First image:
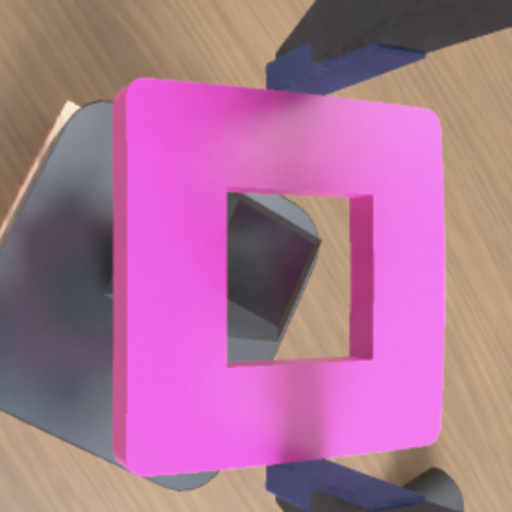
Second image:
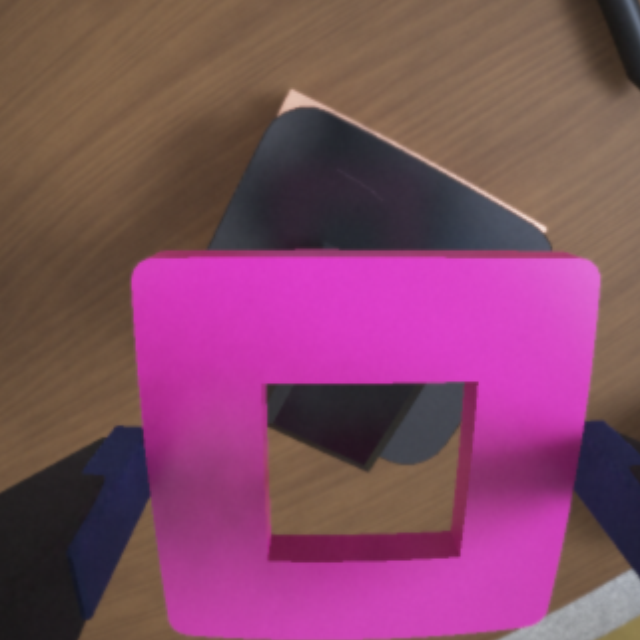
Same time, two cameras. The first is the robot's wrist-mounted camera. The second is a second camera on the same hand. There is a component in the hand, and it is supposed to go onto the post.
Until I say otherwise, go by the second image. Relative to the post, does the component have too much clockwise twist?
No.
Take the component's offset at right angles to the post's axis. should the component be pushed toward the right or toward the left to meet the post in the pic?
toward the left
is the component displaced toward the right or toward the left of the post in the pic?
toward the right
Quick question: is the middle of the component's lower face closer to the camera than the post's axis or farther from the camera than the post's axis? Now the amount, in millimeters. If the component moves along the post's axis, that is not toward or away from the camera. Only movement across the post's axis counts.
1.8 mm farther
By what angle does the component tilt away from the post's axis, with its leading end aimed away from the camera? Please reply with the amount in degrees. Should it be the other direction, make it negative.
4
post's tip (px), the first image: (258, 263)
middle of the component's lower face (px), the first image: (282, 277)
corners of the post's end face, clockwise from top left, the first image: (238, 199), (314, 244), (277, 326), (199, 284)
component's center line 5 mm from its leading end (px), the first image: (298, 277)
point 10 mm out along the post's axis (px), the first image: (284, 260)
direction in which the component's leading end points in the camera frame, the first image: [-0.25, 0.00, 0.97]
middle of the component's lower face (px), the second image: (364, 455)
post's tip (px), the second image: (343, 404)
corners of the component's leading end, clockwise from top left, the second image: (146, 250), (579, 251), (531, 598), (179, 605)
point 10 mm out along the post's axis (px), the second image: (343, 436)
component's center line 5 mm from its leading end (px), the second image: (367, 473)
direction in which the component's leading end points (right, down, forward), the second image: [0.00, -0.18, 0.98]
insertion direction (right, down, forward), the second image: [0.03, -0.24, 0.97]
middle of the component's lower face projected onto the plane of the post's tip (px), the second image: (361, 413)
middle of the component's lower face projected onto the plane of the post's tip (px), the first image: (250, 279)
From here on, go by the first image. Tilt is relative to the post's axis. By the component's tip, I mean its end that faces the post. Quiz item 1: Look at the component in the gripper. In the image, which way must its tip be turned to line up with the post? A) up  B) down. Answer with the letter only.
B
